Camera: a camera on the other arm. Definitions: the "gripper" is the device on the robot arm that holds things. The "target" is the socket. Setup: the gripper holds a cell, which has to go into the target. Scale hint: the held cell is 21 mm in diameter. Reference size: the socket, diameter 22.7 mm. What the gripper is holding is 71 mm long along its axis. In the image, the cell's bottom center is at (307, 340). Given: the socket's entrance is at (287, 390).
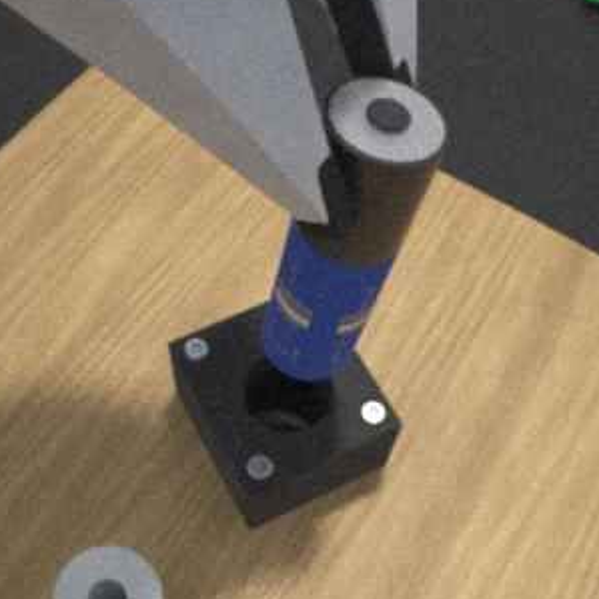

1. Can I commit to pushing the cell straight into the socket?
No. Swing the cell's top 6.6 degrees left, pivoting on its bottom. Move the cell 3 mm left and 3 mm to the near side. Then guide it straight in.
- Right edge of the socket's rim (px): (333, 395)
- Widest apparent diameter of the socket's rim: 92 px
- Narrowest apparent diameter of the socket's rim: 81 px
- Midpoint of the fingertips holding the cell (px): (366, 175)
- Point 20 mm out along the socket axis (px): (291, 349)
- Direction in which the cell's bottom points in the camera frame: [-0.17, 0.43, 0.89]
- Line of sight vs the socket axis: 27.0 degrees
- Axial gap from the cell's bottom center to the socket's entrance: 19 mm
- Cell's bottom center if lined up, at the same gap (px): (291, 351)
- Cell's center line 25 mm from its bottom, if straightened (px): (315, 277)
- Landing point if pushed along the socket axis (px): (302, 379)
